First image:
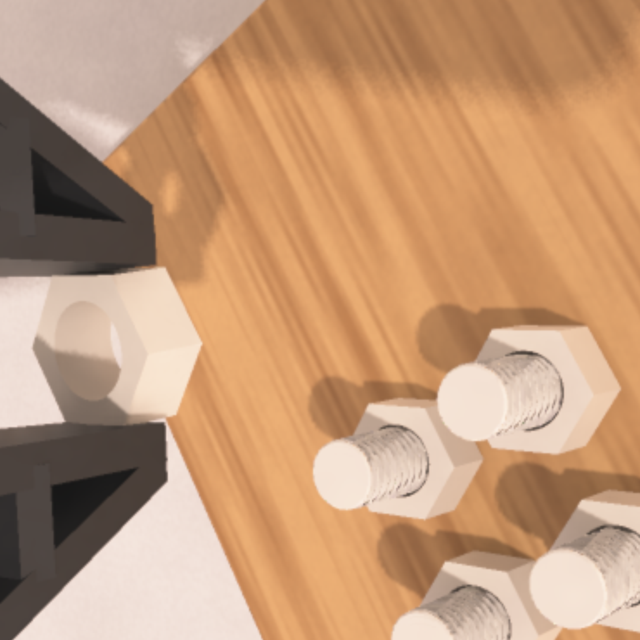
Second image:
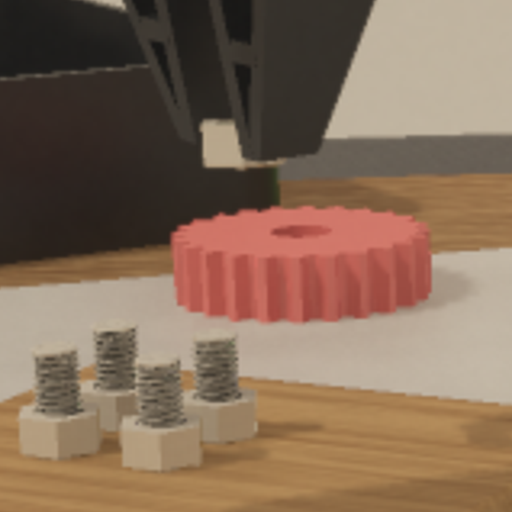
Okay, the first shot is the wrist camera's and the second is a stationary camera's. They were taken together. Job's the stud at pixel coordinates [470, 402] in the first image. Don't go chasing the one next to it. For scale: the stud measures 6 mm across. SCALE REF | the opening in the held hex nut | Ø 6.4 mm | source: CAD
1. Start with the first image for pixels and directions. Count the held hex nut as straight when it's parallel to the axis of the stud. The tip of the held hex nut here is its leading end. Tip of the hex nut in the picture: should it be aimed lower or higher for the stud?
lower
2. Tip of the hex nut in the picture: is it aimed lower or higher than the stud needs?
higher
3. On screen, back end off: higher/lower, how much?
Lower, 3°
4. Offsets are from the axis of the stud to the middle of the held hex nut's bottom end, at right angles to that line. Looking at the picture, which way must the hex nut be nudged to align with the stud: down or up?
Down
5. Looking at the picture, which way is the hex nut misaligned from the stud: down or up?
Up
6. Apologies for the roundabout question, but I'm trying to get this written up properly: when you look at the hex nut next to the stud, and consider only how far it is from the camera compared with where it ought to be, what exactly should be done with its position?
Move it closer to the camera
